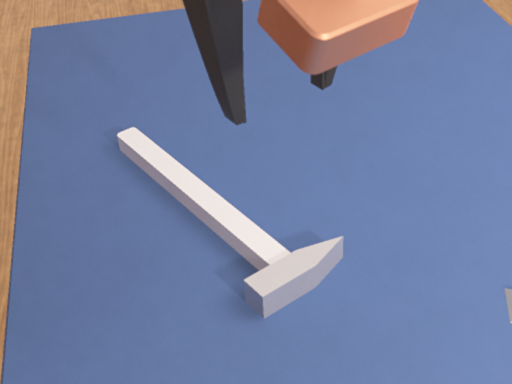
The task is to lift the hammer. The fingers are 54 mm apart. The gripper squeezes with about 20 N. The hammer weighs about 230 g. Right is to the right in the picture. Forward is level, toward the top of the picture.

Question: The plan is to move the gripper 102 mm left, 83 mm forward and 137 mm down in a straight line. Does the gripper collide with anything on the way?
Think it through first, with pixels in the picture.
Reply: Path of the gripper's tip: [279, 102] to [151, 205]
Height above the table: 141 mm to 4 mm
After 174 mm, a finger hits the hammer at [186, 182].
Answer: Yes.
